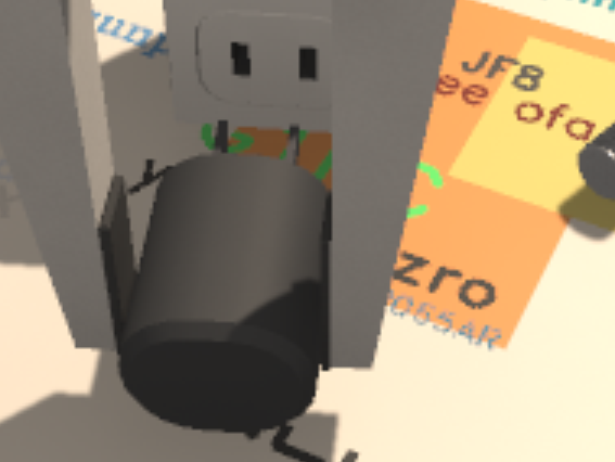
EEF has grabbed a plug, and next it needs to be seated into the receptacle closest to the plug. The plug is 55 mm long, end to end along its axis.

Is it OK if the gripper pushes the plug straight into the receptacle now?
Yes. It's lined up and straight, so slide it straight in.
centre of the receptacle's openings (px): [274, 61]
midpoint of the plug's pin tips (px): [259, 133]
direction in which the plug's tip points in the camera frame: [0.07, -0.72, 0.69]
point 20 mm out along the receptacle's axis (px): [261, 137]
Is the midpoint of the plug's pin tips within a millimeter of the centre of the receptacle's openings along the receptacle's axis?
no
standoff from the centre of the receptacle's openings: 19.2 mm
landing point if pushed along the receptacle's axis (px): [272, 61]
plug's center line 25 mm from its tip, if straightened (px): [240, 239]
